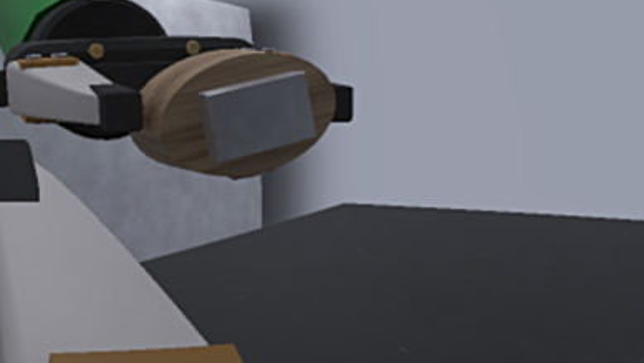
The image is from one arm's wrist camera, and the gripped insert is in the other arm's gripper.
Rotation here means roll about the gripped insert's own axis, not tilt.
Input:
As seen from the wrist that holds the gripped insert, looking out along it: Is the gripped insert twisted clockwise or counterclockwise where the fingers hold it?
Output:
Clockwise
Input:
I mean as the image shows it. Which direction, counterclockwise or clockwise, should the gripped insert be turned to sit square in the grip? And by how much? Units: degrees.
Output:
Clockwise, 11°
